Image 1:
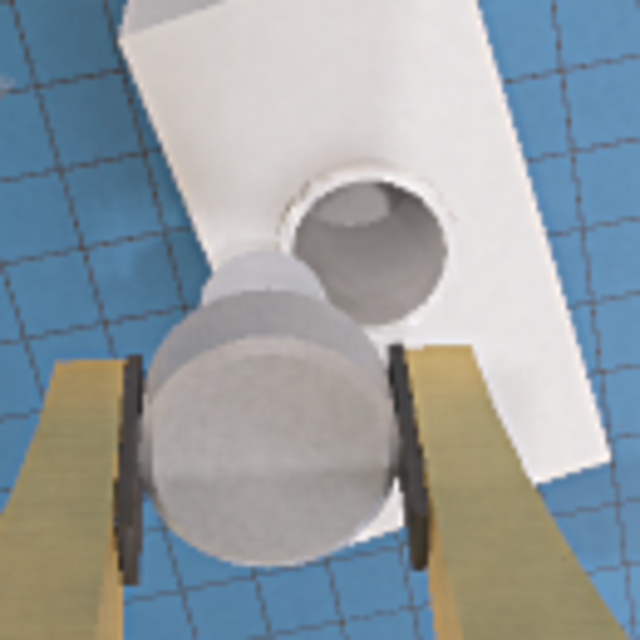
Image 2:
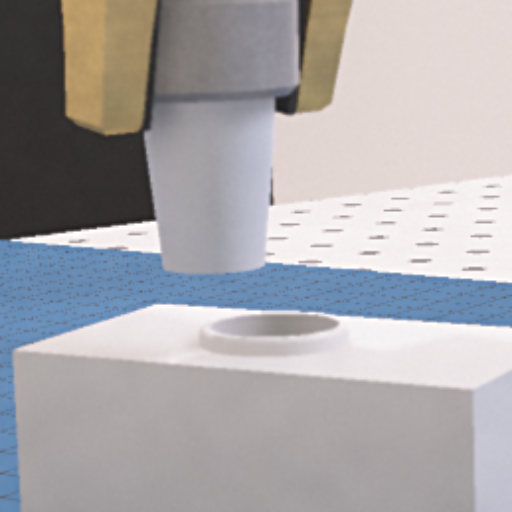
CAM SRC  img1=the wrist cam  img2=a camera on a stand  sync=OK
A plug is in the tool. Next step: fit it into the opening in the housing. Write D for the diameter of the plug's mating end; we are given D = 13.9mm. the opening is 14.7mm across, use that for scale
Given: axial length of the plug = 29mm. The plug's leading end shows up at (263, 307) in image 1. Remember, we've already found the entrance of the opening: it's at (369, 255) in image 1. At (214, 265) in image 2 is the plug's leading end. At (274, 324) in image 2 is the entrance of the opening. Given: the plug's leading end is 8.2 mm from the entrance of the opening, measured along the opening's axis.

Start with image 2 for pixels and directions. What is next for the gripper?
Shift the plug 6 mm right and 8 mm away from the camera. Then push it straight in.
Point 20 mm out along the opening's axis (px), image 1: (386, 342)
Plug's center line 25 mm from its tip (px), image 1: (269, 437)
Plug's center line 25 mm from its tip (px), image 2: (205, 31)
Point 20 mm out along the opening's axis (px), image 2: (268, 146)
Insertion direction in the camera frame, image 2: [0.04, 0.99, 0.16]
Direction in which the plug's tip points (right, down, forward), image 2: [0.03, 0.99, 0.16]
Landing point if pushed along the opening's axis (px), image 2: (216, 340)
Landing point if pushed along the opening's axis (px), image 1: (262, 273)
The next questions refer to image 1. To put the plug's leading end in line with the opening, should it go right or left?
Right
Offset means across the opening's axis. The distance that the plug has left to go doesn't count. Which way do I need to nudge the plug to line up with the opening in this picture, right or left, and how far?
Right, 10 mm
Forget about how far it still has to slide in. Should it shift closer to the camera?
Yes
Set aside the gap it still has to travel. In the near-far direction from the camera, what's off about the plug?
It's too far from the camera.
